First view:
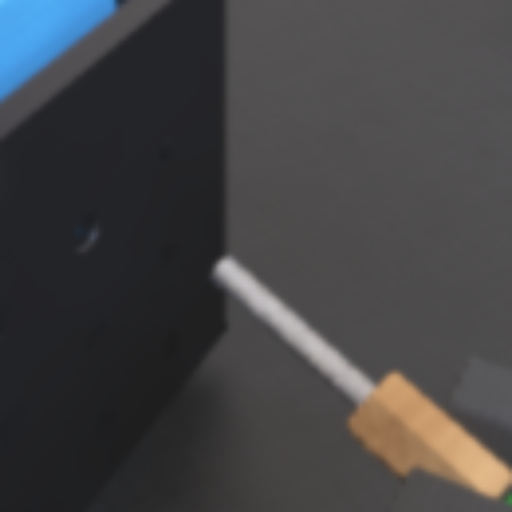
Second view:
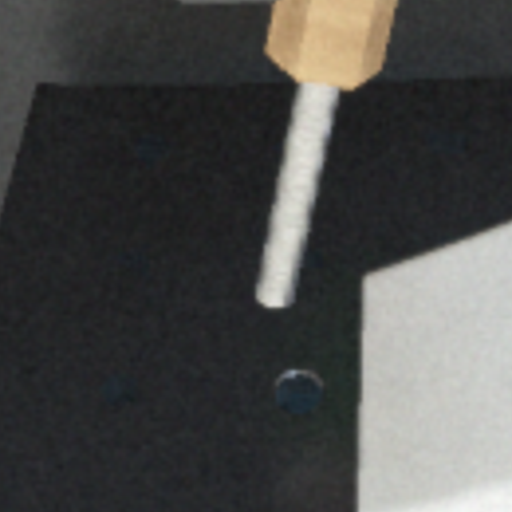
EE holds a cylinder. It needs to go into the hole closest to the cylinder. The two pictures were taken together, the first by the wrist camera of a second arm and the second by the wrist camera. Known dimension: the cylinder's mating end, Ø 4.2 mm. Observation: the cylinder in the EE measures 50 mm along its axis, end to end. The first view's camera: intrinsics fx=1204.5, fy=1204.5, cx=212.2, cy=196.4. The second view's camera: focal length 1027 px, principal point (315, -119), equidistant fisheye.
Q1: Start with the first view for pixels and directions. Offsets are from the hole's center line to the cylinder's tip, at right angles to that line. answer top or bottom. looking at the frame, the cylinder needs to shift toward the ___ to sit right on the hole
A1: bottom

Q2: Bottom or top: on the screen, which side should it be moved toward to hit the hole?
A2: bottom

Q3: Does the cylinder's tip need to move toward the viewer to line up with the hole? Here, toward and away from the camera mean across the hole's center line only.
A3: yes
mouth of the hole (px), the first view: (86, 230)
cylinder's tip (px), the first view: (221, 268)
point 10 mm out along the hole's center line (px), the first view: (142, 250)
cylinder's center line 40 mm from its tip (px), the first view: (433, 457)
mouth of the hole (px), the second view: (298, 392)
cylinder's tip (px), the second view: (274, 295)
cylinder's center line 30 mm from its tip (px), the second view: (325, 53)
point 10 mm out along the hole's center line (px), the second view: (295, 352)
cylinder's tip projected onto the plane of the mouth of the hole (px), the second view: (283, 392)
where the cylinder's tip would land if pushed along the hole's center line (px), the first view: (93, 223)
